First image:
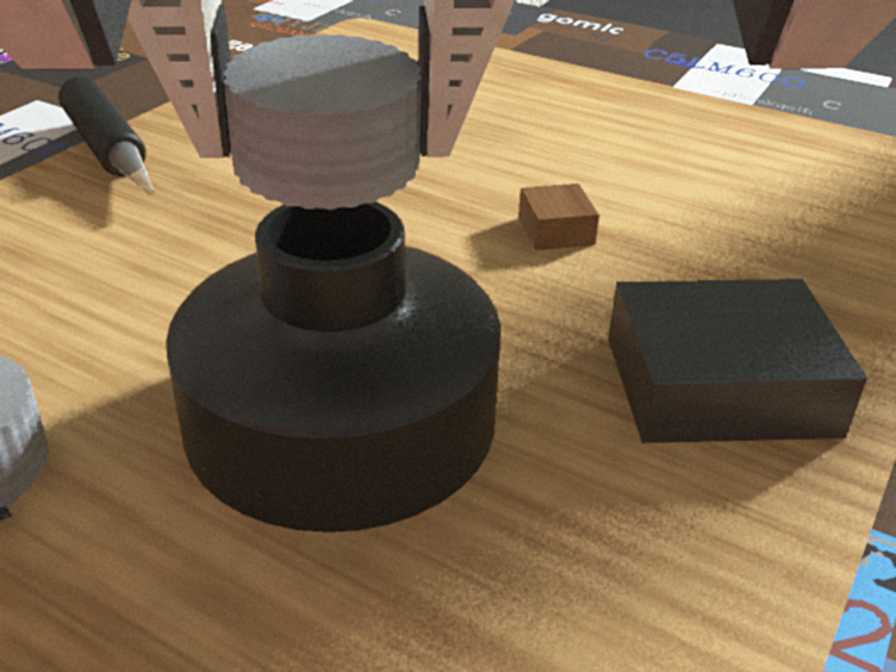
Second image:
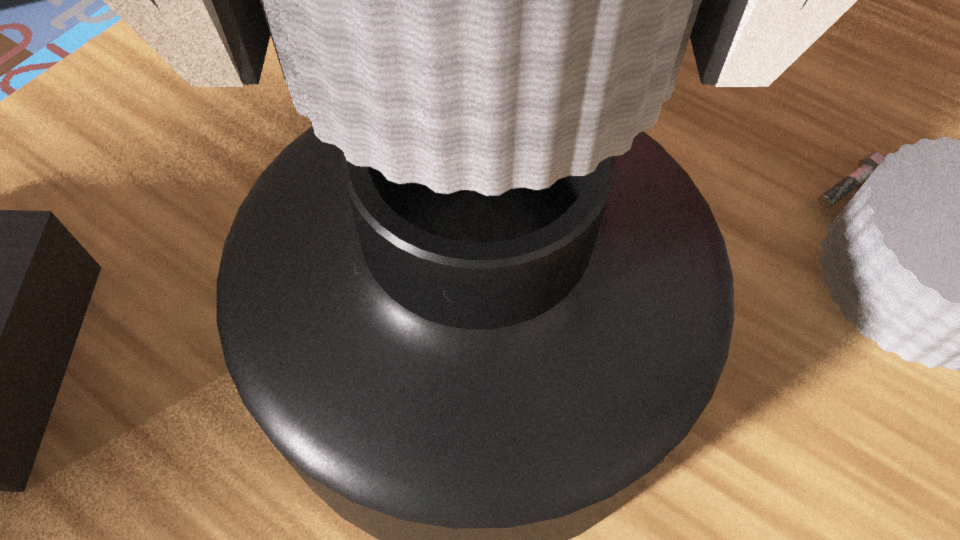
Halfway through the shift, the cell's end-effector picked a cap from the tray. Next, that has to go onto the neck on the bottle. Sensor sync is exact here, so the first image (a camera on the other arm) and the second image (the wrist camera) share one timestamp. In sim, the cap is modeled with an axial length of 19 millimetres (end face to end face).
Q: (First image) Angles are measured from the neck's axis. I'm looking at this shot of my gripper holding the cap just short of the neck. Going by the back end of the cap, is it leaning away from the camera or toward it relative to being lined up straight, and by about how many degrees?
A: Toward the camera, 2°
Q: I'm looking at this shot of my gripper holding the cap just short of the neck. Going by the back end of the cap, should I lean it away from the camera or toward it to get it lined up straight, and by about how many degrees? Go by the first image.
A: Away from the camera, 2°
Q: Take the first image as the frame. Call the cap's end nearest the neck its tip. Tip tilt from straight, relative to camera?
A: 2° away from the camera.
